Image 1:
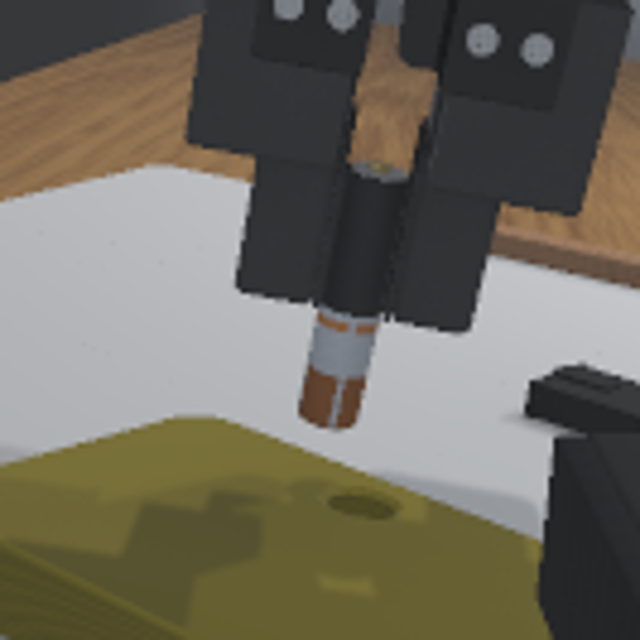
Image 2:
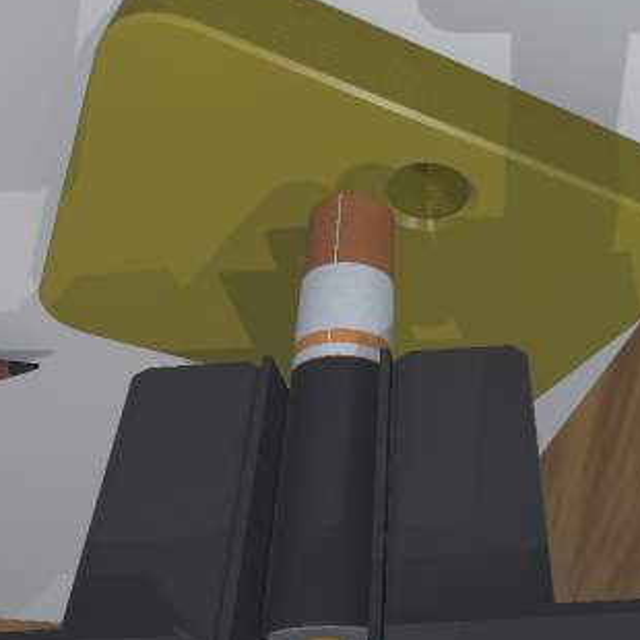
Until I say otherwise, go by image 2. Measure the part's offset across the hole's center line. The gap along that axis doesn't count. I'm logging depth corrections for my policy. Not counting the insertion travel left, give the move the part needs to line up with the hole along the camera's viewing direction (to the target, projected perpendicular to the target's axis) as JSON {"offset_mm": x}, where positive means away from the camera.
{"offset_mm": 7.1}
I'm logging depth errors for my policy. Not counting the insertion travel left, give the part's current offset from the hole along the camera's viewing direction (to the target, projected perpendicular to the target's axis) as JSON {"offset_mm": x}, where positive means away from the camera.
{"offset_mm": -7.1}
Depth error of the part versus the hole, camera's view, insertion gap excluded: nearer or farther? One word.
nearer
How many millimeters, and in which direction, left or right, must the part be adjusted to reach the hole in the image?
9.6 mm, right
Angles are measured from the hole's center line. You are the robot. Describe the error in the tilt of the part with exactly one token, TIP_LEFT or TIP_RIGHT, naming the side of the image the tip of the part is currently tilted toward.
TIP_LEFT
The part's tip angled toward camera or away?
toward
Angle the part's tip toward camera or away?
away
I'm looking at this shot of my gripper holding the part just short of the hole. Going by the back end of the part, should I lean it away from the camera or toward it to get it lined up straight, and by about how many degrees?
Toward the camera, 4°
